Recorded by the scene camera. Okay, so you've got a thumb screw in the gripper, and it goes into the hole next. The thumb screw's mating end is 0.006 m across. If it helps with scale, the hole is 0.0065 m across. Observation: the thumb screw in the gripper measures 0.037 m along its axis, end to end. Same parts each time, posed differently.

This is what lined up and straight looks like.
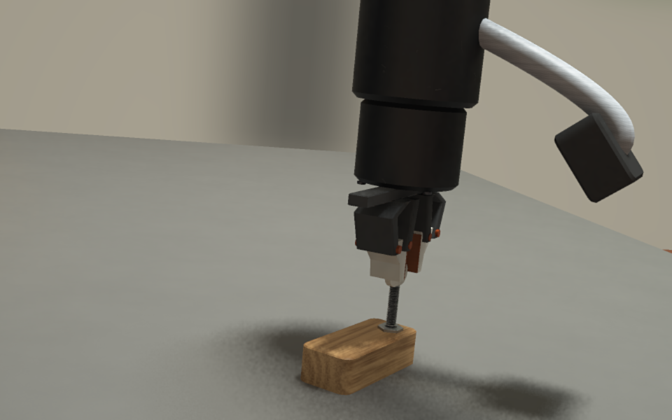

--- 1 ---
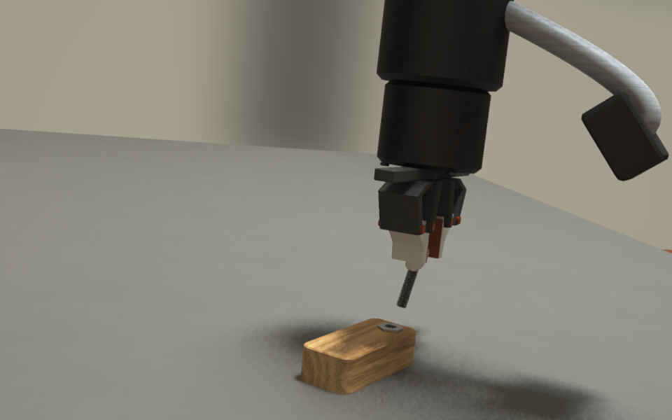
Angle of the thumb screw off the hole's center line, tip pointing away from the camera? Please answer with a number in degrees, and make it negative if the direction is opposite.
5

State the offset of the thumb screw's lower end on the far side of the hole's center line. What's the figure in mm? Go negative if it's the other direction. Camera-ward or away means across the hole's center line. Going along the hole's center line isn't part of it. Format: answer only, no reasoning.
1.9
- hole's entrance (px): (390, 326)
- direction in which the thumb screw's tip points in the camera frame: [-0.28, 0.92, 0.27]
